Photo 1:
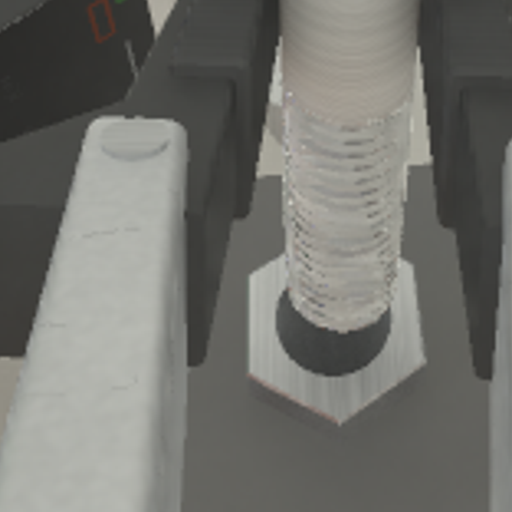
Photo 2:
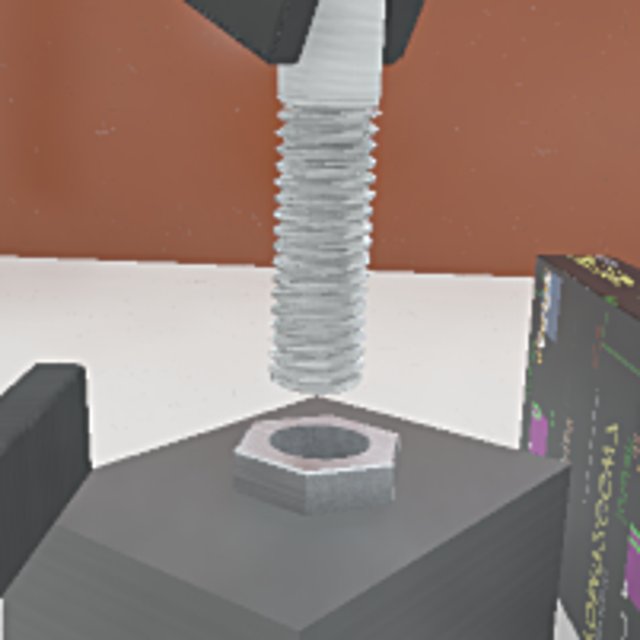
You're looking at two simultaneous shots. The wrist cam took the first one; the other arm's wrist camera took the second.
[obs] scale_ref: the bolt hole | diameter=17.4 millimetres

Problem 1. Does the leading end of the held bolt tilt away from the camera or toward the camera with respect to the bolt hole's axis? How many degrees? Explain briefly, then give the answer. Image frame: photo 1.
Leading end at (341, 280)
50 mm back along its center line: (348, 44)
If it were straight, that would be at (323, 61)
The difference has a component of 15.6 px away from the camera
At about 7.17 px/mm, that's 15.6 / 7.17 = 2.2 mm
Its tail end leans asin(2.2 / 50) = 3° that way, so its leading end points toward the camera
Final answer: toward, 3°
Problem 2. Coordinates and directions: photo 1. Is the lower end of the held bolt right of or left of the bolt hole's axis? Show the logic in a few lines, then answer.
Leading end at (341, 280), bolt hole at (333, 316)
Gap along the axis ≈ 11.3 mm
Pushed straight in, it lands at (344, 317)
Its miss has a component of 11.4 px right
Scale that way ≈ 6.7 px/mm
Offset = 11.4 / 6.7 = 1.7 mm
Final answer: right
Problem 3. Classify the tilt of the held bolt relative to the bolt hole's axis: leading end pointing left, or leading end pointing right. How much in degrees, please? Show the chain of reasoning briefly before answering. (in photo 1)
Leading end at (341, 280)
50 mm back along its center line: (348, 44)
If it were straight, that would be at (323, 61)
The difference has a component of 26.8 px right
At about 8.87 px/mm, that's 26.8 / 8.87 = 3.0 mm
Its tail end leans asin(3.0 / 50) = 3° that way, so its leading end points left
Final answer: left, 3°
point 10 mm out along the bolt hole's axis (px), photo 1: (330, 283)
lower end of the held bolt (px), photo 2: (315, 378)
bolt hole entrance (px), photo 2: (320, 441)
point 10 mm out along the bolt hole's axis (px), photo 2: (322, 384)
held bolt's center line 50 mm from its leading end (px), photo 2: (330, 68)
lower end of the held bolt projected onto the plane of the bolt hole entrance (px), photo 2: (312, 443)
